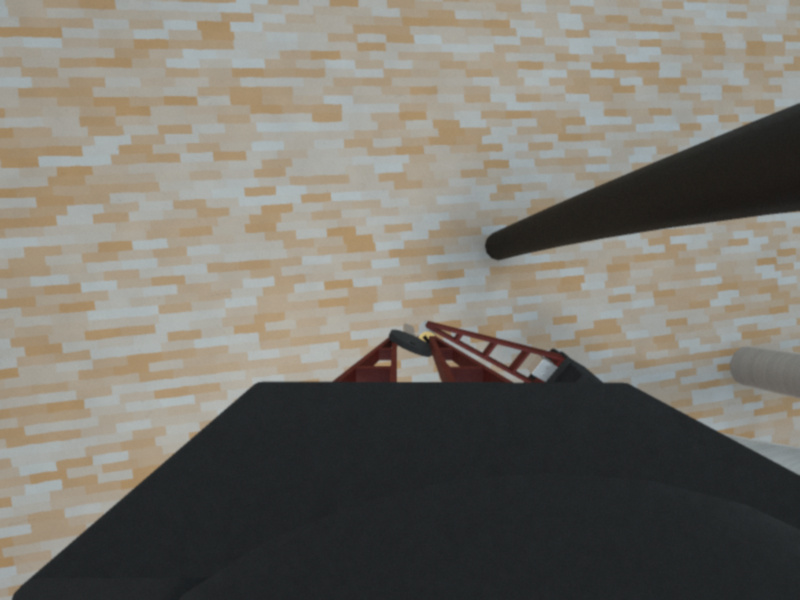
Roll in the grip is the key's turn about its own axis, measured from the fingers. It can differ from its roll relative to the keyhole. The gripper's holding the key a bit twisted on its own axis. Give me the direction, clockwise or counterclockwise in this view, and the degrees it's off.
Clockwise, 23°
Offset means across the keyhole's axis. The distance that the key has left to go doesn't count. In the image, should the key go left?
No
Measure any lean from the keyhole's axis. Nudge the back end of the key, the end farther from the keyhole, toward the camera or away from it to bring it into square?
Away from it
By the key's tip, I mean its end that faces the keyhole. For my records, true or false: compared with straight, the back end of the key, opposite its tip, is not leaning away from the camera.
True
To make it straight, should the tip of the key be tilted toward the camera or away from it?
The tip should be tilted 3° toward the camera.
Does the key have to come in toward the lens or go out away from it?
out
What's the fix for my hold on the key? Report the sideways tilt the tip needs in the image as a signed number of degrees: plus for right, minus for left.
4°
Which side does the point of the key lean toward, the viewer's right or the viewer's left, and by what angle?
The viewer's left, 4°
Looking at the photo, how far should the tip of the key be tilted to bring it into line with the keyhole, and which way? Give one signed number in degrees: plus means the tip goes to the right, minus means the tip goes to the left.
4°
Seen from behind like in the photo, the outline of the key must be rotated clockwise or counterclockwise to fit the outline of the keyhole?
clockwise
